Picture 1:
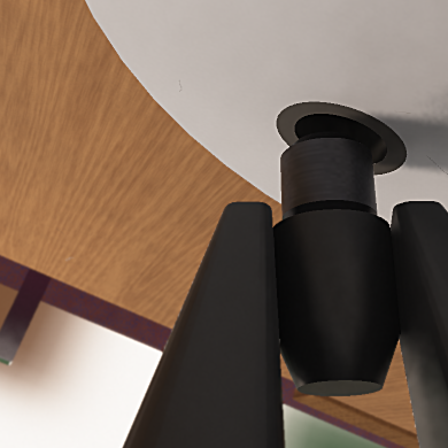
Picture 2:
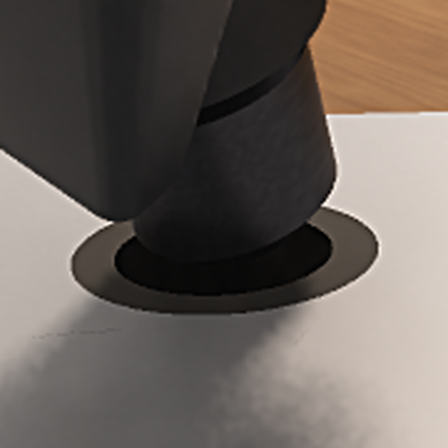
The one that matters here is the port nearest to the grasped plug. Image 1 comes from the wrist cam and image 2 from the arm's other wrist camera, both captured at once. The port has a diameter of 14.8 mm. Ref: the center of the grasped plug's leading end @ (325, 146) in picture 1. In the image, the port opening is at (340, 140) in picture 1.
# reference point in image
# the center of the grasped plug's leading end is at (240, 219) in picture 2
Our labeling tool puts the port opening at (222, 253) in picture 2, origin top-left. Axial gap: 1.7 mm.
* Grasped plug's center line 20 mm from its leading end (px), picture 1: (332, 271)
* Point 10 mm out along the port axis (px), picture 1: (322, 196)
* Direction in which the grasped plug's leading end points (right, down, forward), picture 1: [0.00, -0.87, 0.49]
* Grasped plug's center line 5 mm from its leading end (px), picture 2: (222, 157)
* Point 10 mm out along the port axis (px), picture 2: (219, 105)
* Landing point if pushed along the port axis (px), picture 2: (240, 243)
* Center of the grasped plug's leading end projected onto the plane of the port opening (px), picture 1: (328, 136)
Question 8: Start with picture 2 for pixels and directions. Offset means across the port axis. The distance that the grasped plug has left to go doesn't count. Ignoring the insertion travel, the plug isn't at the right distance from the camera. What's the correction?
Bring it closer to the camera.
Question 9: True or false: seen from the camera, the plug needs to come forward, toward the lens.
True
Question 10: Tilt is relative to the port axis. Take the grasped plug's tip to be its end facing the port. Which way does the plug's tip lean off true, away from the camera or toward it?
Away
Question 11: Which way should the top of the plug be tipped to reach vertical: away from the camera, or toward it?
away
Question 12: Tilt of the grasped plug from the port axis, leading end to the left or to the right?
Right
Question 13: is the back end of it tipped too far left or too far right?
left
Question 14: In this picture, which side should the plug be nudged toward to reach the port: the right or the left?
It should be nudged toward the left.
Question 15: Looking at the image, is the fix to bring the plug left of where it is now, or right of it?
The fix is to bring it left.
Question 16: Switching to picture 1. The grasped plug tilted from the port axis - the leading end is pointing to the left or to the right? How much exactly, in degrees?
19° left
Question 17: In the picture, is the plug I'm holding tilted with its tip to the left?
Yes
